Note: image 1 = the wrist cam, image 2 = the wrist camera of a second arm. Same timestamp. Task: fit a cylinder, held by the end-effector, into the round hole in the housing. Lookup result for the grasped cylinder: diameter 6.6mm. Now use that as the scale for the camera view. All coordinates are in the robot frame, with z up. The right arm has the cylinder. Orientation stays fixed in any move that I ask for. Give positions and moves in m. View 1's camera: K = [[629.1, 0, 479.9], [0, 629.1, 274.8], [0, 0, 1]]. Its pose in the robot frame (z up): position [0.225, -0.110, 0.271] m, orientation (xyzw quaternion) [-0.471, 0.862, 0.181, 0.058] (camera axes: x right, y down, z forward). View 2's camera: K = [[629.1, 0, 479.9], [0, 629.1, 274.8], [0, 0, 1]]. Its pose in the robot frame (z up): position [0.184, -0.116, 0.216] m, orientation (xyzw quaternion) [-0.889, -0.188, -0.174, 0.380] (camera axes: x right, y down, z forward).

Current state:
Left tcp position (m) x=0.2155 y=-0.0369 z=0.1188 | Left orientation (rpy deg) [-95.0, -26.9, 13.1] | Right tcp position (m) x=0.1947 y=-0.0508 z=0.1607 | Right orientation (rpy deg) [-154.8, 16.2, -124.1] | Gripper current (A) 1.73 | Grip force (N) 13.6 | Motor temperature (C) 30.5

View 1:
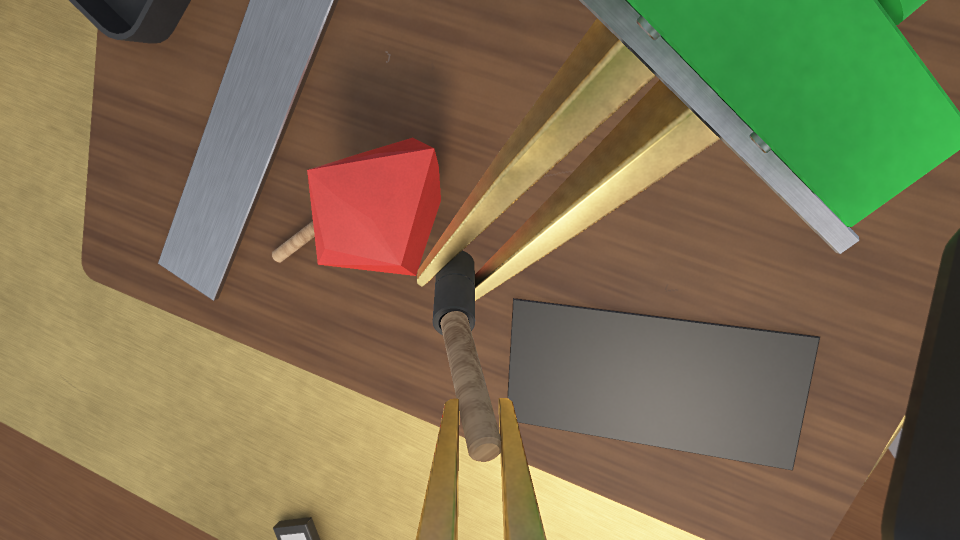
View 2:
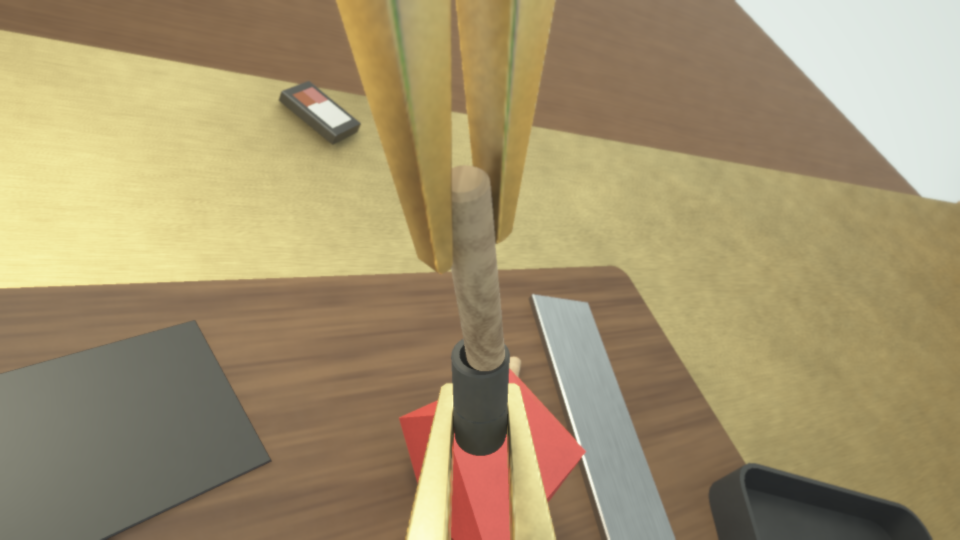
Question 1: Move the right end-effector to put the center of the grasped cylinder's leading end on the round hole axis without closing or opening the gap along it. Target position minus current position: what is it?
x=-0.0010 y=0.0010 z=-0.0005

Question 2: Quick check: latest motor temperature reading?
30.5 C
